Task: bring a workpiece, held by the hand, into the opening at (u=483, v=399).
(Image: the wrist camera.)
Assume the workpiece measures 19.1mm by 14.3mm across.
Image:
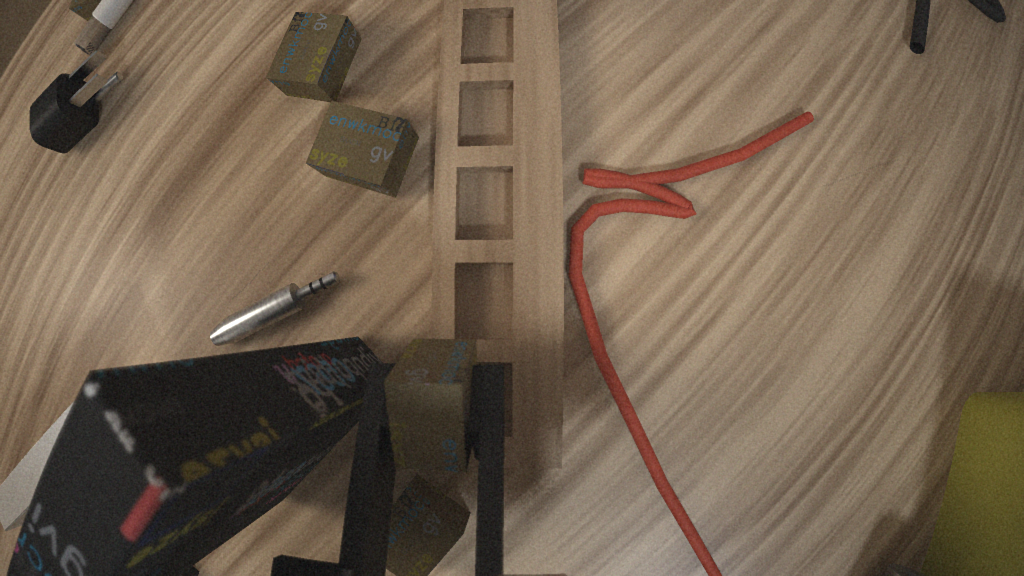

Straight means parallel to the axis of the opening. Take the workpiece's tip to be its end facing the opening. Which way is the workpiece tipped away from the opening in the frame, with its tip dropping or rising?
rising
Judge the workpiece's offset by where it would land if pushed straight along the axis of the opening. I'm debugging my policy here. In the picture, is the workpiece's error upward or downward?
Upward
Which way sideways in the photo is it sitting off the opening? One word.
left
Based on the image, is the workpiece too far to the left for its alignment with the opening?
Yes
